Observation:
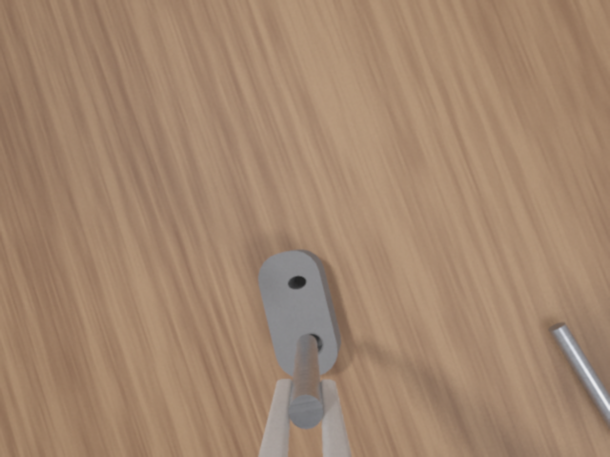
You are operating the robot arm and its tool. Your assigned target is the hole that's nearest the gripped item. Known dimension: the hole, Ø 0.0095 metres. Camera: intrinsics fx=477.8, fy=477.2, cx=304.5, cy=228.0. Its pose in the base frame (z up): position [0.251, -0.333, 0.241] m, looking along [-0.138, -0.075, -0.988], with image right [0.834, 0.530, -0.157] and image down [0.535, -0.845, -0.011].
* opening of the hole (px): (312, 344)
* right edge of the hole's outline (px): (322, 344)
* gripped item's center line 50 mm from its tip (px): (306, 383)
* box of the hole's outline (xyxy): [302, 334, 322, 354]
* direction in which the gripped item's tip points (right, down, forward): [0.01, 0.02, 1.00]
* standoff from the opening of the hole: 37.6 mm
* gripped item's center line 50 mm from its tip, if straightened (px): (279, 385)
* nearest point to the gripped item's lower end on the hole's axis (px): (298, 366)
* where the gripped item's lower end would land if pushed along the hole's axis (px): (319, 326)

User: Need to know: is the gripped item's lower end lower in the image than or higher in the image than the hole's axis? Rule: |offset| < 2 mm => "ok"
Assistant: higher

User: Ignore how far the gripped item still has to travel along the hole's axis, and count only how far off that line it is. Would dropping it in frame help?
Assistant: Yes

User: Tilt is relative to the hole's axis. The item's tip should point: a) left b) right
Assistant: b

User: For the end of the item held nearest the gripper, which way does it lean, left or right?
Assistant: right

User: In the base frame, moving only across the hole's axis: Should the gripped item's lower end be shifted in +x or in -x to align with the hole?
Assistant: +x

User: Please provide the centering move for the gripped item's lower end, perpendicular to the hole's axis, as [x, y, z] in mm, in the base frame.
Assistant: [1.8, -9.1, 0.0]

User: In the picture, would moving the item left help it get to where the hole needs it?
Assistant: Yes

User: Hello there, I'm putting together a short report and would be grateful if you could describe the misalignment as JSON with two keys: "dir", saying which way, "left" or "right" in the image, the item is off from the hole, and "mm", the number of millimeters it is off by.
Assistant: {"dir": "right", "mm": 3.4}

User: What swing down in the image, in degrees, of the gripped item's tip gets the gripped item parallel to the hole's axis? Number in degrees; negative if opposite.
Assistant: -1

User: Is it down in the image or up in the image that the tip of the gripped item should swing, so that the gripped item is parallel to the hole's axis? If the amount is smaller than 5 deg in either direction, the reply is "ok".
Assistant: ok
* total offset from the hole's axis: 9.2 mm
